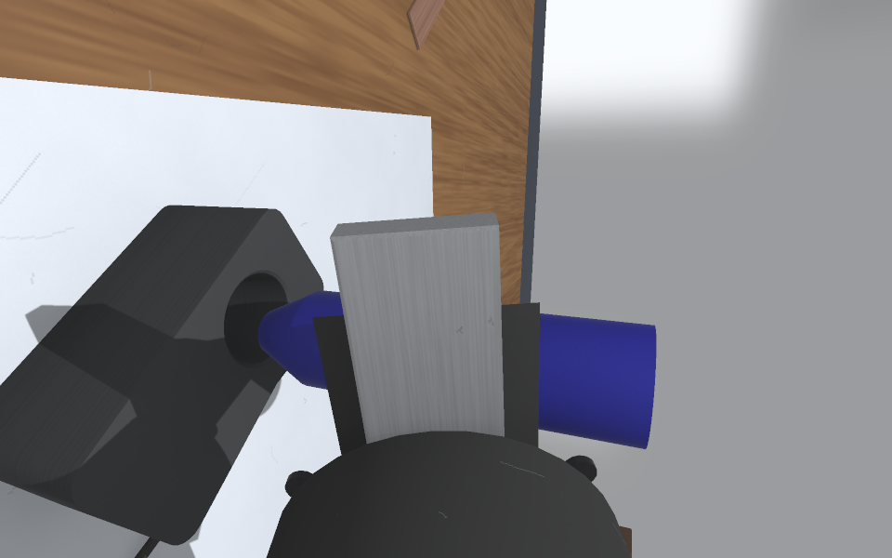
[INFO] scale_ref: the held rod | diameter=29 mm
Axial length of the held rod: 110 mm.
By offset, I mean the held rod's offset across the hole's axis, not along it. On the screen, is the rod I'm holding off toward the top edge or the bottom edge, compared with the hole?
bottom

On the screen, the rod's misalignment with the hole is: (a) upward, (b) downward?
(b) downward
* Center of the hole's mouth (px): x=261, y=318
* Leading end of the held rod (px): x=272, y=331
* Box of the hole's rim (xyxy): [226, 273, 290, 364]
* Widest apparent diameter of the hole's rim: 93 px
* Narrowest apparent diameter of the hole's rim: 62 px
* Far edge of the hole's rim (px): x=289, y=323
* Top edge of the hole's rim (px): x=269, y=273
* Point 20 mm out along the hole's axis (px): x=313, y=326
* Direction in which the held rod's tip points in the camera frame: [-0.93, -0.08, 0.35]
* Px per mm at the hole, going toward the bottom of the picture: 3.2
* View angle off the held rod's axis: 51.8°
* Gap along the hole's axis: 5 mm
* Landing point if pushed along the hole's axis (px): x=259, y=329
